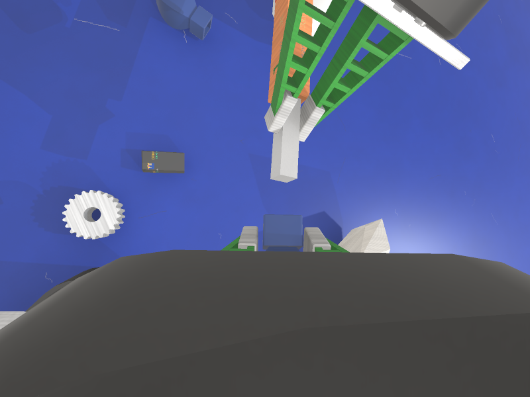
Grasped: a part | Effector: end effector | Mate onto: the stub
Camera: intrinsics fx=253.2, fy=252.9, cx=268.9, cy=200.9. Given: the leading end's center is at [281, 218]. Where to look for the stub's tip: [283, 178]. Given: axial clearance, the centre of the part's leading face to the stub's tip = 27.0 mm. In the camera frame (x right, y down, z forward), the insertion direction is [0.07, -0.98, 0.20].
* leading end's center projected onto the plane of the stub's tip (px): [284, 163]
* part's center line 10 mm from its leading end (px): [281, 240]
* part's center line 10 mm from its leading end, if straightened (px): [280, 240]
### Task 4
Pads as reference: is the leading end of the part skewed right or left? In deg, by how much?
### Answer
0°
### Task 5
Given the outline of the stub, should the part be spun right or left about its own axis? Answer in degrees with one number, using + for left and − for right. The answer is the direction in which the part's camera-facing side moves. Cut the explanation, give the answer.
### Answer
-27
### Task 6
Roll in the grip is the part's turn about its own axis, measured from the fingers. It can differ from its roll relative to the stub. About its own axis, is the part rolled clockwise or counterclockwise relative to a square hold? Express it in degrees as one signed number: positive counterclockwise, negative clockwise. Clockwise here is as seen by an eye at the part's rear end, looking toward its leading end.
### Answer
0
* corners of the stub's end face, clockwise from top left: [270, 179], [280, 174], [297, 178], [286, 182]
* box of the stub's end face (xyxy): [270, 174, 297, 182]
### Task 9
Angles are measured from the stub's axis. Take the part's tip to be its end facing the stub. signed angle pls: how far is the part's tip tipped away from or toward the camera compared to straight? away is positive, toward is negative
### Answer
+5°
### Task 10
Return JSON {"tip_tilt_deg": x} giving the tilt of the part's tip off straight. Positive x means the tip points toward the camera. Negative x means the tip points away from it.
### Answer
{"tip_tilt_deg": -5}
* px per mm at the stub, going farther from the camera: 0.5
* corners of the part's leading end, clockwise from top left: [263, 214], [302, 214], [297, 223], [263, 222]
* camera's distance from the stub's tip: 14.8 cm
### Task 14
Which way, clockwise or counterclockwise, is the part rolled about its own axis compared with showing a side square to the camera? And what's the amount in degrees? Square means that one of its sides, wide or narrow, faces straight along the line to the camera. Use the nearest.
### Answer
clockwise, 4°
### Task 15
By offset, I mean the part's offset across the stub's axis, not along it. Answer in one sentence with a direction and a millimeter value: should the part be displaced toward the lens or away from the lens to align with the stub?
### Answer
It should be displaced 25.9 mm away from the lens.
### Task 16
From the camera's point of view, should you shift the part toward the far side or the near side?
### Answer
The far side
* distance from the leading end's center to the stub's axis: 25.9 mm
